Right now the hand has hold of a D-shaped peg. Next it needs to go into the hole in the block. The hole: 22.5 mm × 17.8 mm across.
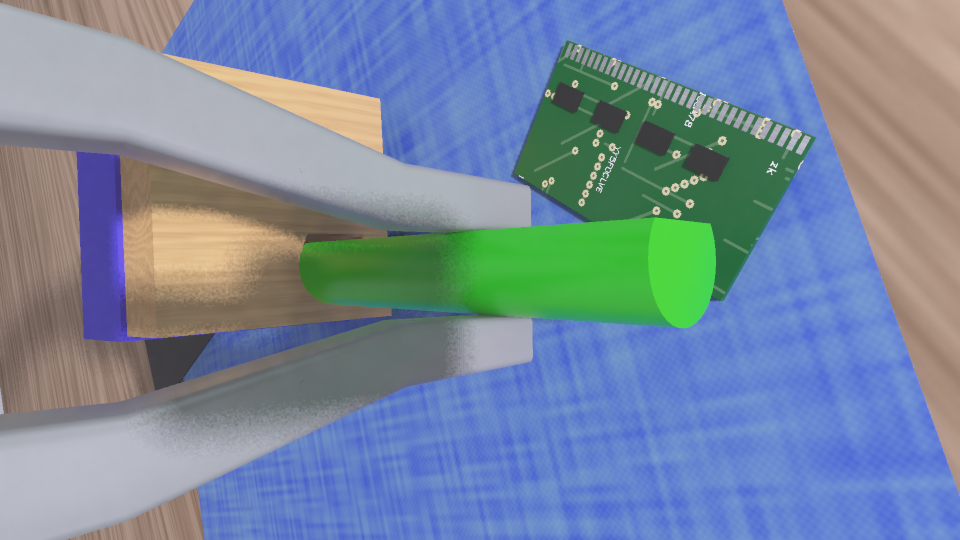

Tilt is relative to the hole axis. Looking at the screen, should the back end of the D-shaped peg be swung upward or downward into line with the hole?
upward
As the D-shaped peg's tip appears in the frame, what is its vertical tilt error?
Tip tilted up
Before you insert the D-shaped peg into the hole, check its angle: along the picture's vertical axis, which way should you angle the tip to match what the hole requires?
Down
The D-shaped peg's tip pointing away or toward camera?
away
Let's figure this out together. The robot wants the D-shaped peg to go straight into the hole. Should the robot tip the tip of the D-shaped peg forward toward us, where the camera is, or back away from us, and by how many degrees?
Forward toward us, 2 degrees.
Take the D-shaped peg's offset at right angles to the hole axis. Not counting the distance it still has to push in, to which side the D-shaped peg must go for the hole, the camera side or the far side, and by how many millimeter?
To the far side, 7 mm.
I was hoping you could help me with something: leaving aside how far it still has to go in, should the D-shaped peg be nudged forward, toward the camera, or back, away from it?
back
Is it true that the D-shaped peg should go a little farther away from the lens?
Yes
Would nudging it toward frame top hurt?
No
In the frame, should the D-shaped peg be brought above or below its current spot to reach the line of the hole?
Above
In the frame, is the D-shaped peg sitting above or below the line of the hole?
Below
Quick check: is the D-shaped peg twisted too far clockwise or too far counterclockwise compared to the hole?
clockwise
